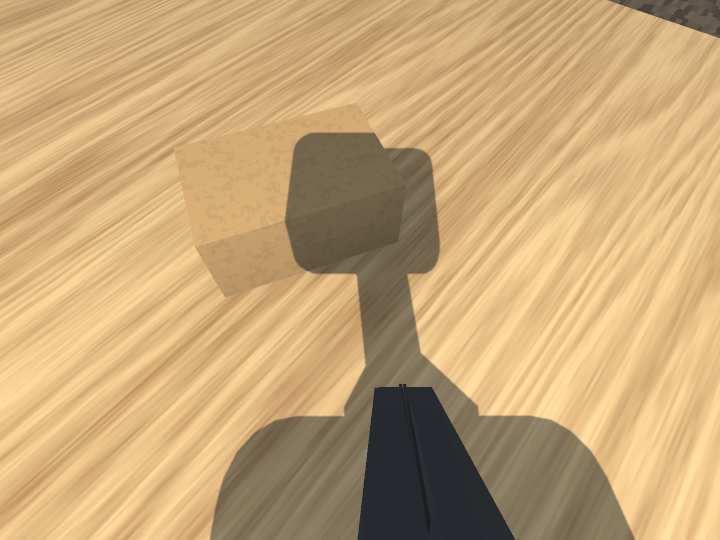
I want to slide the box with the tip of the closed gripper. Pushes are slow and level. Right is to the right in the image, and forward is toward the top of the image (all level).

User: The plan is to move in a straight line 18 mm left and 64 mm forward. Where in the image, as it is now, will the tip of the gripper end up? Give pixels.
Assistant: [335, 205]

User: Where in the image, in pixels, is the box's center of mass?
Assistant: [292, 197]

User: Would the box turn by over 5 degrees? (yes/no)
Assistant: yes
